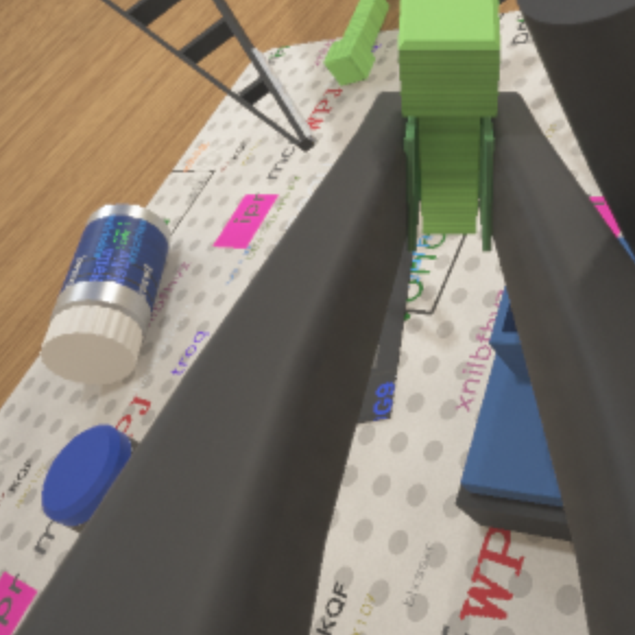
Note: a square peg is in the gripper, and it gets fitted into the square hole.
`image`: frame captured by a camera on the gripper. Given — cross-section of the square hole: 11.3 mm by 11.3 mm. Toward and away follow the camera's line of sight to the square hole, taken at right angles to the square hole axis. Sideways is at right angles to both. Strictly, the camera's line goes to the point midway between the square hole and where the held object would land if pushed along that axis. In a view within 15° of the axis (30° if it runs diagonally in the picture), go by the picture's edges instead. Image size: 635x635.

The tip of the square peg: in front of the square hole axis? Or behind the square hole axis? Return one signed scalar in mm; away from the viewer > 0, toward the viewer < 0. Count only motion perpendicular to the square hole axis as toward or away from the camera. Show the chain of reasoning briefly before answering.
Tip at (449, 212), square hole at (527, 312)
Gap along the axis ≈ 40.9 mm
Pushed straight in, it lands at (526, 314)
Its miss has a component of 1.7 px toward the viewer
Scale that way ≈ 3.28 px/mm
Offset = 1.7 / 3.28 = 0.5 mm
=> -0.5
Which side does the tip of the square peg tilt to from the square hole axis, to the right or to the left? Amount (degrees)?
left, 20°
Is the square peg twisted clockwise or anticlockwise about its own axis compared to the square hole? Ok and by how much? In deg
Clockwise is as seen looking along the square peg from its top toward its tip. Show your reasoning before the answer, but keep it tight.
Across its tip, its midline runs from (422, 212) to (476, 212)
Matched to the square hole, that would run from (424, 206) to (475, 218)
So it's rolled about 17° anticlockwise
=> anticlockwise, 17°
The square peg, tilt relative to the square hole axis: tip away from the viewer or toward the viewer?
away
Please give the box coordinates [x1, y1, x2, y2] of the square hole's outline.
[501, 291, 553, 333]
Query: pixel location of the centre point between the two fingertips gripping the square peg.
(449, 142)
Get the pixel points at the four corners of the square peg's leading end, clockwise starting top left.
(423, 191), (475, 191), (476, 234), (422, 234)
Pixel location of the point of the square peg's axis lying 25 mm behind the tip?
(449, 134)
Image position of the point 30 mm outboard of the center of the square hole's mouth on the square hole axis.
(473, 239)
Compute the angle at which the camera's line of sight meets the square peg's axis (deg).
35°
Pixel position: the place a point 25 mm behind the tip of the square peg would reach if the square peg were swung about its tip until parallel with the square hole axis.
(389, 133)
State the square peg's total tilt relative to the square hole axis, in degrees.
28°
